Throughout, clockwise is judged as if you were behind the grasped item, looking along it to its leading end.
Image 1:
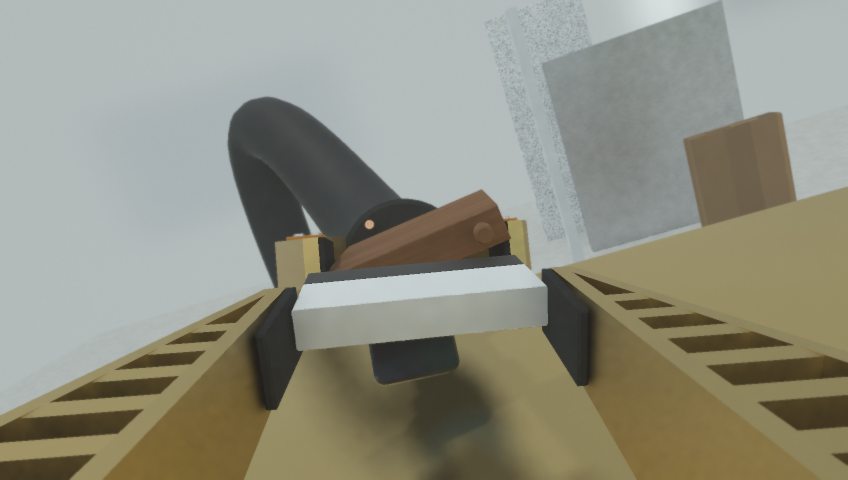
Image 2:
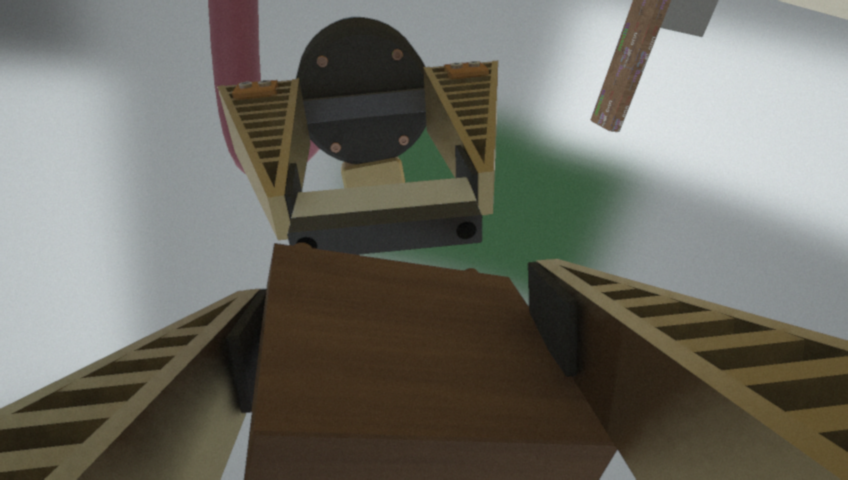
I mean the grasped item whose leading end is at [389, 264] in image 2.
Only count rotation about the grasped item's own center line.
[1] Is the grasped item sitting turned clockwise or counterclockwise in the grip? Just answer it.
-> clockwise
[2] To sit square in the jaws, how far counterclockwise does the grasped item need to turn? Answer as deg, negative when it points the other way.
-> 20
